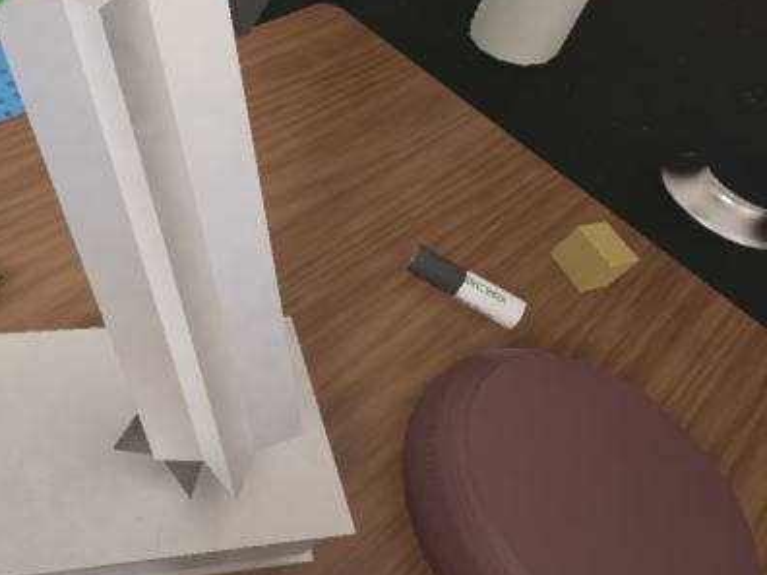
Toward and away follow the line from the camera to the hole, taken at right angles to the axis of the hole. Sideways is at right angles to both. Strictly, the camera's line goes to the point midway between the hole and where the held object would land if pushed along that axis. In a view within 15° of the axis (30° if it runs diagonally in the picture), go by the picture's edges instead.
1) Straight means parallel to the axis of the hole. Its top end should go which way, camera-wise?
Toward the camera.
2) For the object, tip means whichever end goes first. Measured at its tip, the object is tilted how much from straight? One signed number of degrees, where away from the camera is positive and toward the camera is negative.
-3°
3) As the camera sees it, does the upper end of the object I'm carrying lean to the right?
No
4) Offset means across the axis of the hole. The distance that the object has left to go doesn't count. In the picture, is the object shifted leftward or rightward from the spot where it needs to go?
It's shifted rightward.
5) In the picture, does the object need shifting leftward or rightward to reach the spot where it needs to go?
It needs shifting leftward.
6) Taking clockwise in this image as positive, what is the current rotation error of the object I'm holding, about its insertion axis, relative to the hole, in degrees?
+5°
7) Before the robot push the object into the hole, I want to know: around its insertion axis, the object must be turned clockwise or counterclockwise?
Counterclockwise
